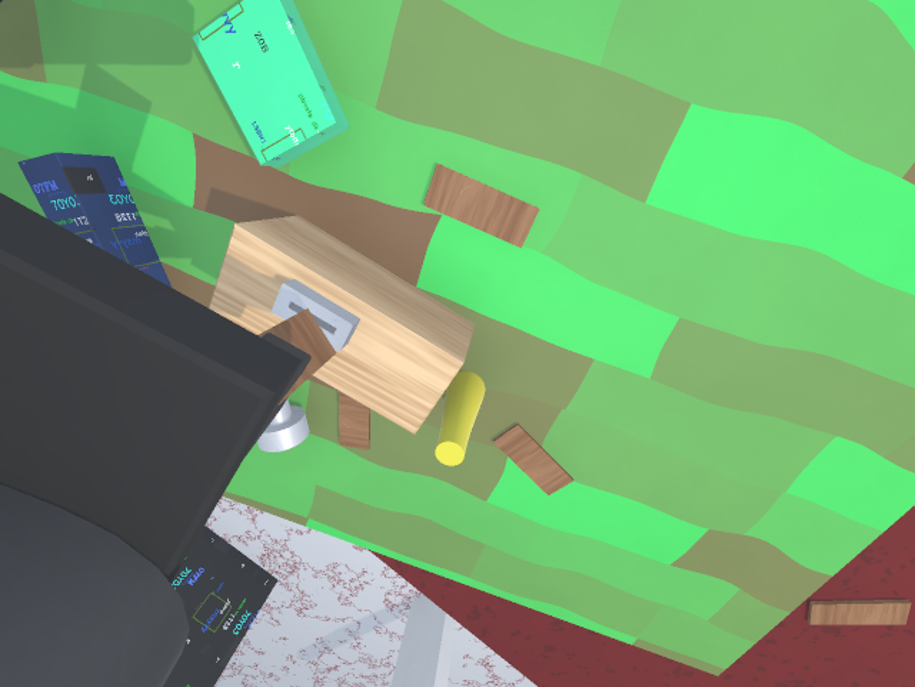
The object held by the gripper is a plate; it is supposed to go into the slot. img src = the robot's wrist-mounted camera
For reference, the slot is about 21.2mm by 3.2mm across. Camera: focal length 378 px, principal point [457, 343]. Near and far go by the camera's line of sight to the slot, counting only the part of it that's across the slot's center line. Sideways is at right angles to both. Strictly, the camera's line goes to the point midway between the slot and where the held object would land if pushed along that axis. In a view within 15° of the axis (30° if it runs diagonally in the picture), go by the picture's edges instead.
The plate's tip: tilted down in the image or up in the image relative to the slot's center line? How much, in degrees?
1° down
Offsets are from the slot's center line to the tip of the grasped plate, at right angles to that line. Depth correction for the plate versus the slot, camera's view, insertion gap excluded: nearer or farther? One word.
farther
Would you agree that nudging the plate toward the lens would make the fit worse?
Yes
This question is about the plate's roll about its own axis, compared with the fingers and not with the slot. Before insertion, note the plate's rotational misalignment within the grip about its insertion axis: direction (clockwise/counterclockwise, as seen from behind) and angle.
Clockwise, 28°
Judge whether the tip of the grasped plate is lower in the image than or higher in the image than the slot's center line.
lower
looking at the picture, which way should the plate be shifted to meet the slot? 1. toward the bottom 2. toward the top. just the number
2
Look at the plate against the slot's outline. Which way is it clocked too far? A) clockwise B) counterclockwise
A
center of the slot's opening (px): [311, 318]
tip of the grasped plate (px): [320, 332]
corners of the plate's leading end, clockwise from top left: [303, 310], [308, 307], [336, 352], [332, 355]
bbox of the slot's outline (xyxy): [287, 301, 335, 334]
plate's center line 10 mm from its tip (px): [307, 340]
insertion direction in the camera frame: [0.14, -0.38, 0.92]
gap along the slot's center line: 10 mm
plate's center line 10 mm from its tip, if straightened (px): [307, 341]
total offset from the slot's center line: 9 mm
